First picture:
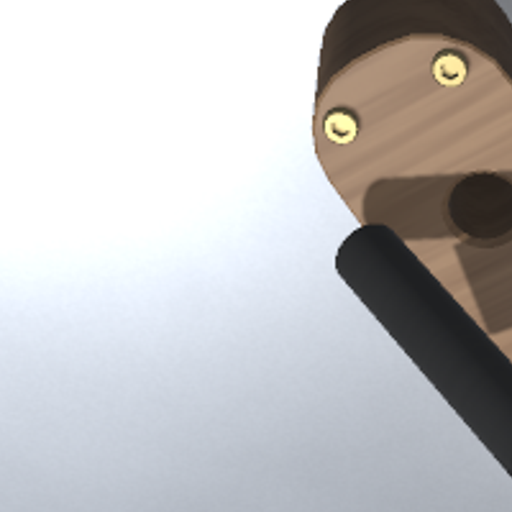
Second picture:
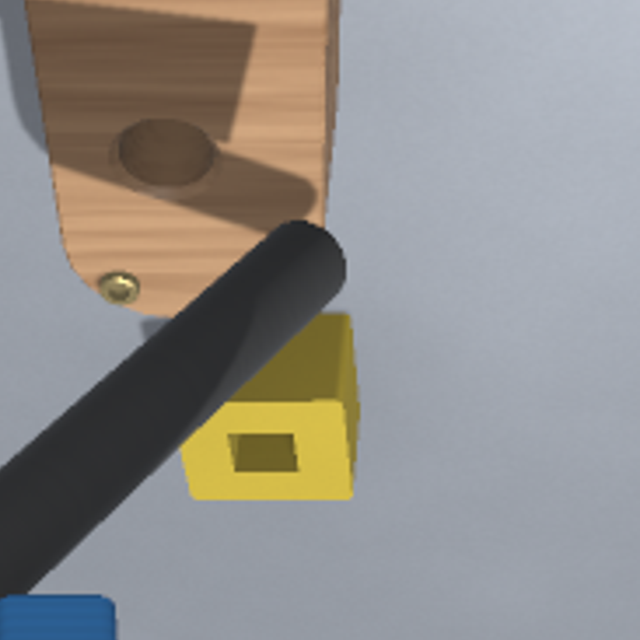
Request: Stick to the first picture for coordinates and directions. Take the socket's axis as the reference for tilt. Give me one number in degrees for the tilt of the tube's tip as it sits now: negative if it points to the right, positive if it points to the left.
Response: +30°
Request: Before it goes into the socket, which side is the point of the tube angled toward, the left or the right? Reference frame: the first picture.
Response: It's angled toward the left.
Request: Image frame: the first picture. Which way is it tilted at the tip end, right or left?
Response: left
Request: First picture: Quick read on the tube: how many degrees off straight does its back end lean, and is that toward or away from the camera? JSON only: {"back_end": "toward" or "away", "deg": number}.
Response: {"back_end": "away", "deg": 8}
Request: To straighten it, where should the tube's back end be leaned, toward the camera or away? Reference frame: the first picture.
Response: It should be leaned toward the camera.
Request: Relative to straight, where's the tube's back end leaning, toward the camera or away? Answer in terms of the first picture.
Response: It's leaning away from the camera.
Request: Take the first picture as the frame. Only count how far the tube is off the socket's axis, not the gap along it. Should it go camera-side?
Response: Yes.
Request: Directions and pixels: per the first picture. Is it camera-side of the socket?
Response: No.
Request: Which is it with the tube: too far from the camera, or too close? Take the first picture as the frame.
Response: Too far from the camera, 2.3 mm.
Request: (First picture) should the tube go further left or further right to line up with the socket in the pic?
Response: further right
